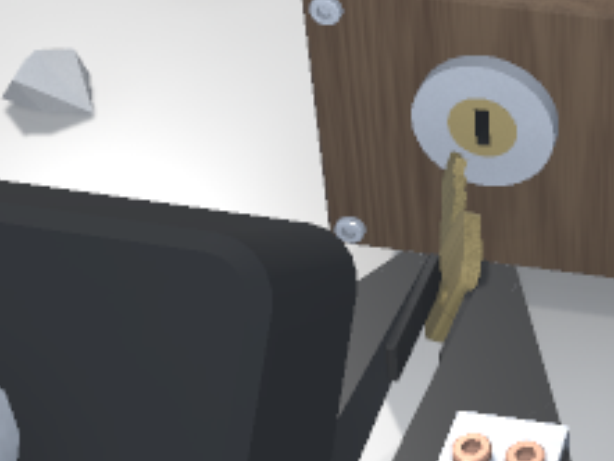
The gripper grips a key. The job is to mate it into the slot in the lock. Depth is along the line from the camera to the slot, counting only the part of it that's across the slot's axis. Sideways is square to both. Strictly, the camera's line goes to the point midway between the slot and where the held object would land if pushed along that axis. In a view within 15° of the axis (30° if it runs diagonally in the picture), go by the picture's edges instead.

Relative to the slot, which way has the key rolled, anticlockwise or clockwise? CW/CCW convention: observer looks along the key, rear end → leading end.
clockwise

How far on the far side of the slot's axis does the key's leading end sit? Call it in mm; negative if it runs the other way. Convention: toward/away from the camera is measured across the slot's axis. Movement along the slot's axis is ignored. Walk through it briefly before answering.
Leading end at (455, 157), slot at (482, 127)
Gap along the axis ≈ 1.8 mm
Pushed straight in, it lands at (457, 151)
Its miss has a component of 32.5 px further from the camera
Scale that way ≈ 3.89 px/mm
Offset = 32.5 / 3.89 = 8.4 mm
So: 8.4

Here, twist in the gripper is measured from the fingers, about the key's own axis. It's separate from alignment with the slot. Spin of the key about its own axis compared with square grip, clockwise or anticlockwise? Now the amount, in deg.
23° clockwise

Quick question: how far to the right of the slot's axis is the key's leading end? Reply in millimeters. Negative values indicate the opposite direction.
-2.2

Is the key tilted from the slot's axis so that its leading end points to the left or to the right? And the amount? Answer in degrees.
15° left

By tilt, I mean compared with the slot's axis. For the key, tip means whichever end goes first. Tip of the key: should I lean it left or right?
Right.

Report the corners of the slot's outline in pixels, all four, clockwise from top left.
(474, 108), (488, 110), (490, 146), (476, 144)

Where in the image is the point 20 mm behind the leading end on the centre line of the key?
(454, 222)

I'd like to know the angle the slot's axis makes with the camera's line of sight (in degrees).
40
